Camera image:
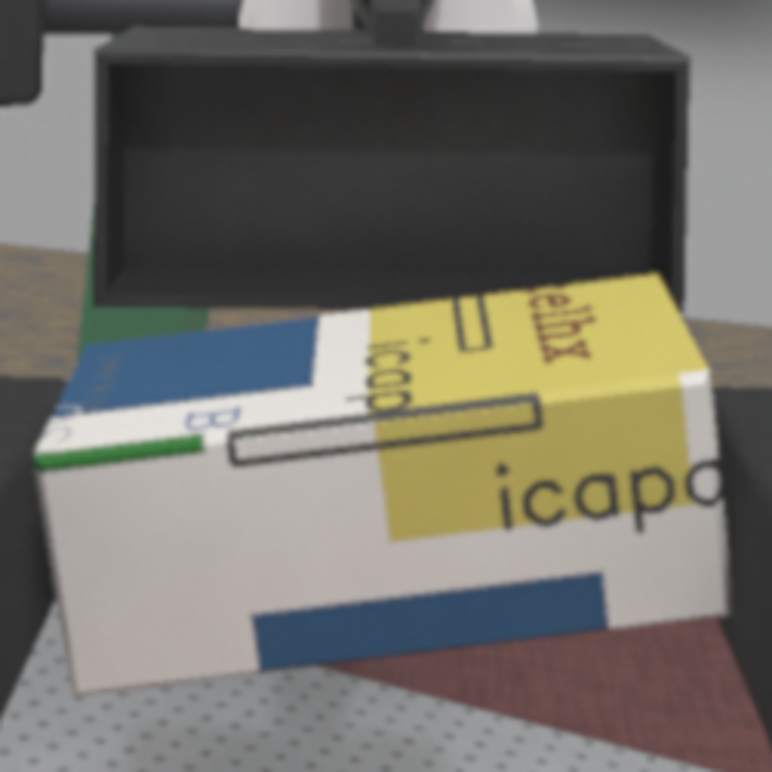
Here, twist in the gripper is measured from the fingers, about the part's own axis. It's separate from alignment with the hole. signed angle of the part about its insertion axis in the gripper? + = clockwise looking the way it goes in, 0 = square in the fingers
-8°
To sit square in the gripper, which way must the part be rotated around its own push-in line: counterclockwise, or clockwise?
It must be rotated clockwise, by 8 degrees.
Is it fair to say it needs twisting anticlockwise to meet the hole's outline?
No
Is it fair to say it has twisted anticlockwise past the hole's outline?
Yes
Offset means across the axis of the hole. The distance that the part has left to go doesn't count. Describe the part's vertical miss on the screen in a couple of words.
Too far down
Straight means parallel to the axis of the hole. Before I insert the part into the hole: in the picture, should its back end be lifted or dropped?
Lifted
